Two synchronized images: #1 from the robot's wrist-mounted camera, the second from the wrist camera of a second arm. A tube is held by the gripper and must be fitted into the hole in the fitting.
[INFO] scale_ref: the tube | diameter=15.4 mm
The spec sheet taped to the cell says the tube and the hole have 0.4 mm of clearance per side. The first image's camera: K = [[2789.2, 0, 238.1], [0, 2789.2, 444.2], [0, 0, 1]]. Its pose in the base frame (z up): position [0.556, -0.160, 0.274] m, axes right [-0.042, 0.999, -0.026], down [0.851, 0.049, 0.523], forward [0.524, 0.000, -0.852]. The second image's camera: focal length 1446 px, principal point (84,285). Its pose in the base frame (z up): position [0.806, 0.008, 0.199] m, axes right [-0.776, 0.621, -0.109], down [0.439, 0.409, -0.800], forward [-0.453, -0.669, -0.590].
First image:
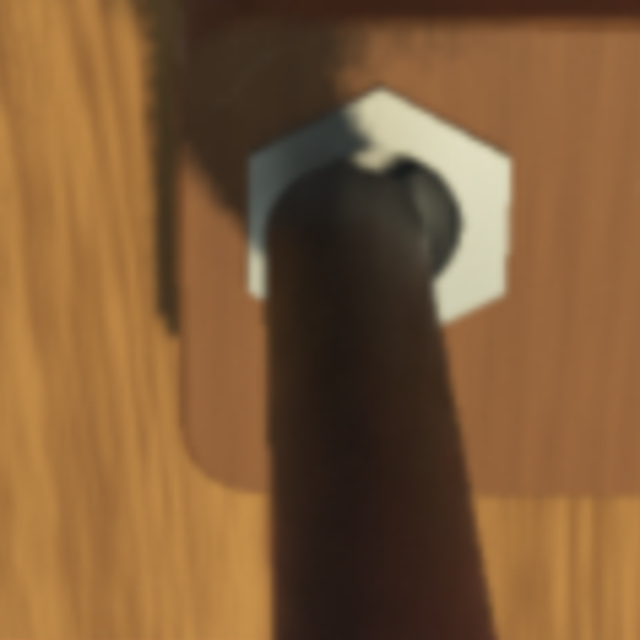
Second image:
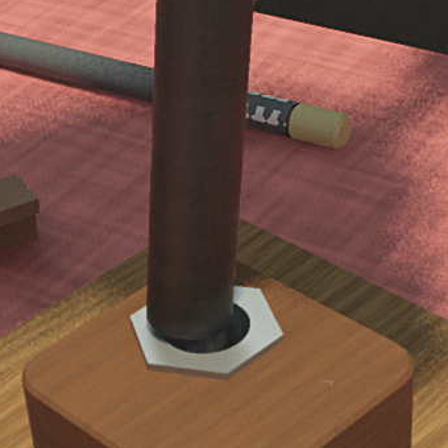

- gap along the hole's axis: 1.1 mm
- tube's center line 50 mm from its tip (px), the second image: (202,56)
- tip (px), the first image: (344,240)
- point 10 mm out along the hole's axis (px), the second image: (201,280)
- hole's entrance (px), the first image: (377,227)
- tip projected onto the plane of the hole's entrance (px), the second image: (189,320)
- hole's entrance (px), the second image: (205,325)
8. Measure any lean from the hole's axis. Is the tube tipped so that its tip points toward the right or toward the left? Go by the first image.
Its tip points toward the left.
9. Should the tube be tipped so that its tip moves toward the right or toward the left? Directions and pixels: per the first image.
Its tip should move toward the right.
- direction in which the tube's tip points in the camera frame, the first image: [0.00, -0.41, 0.91]
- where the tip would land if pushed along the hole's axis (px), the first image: (343,234)
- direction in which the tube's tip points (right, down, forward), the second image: [0.00, 0.84, 0.54]
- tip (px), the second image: (188,315)
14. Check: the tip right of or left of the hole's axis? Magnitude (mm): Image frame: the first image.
left, 3.2 mm
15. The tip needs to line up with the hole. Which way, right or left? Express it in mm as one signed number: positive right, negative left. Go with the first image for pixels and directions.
3.2
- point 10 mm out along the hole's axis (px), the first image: (379,276)
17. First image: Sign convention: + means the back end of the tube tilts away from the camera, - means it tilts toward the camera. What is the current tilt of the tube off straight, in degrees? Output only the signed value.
-7.2
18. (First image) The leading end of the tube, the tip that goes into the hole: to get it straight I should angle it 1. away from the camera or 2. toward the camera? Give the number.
2
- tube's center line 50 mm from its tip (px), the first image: (366,461)
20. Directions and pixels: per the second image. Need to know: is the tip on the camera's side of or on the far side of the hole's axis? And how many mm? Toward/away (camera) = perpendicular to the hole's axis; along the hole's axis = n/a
far side, 1.8 mm
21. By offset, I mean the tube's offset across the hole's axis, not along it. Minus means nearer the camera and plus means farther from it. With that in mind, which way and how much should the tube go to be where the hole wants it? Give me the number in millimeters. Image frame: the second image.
-1.8 mm
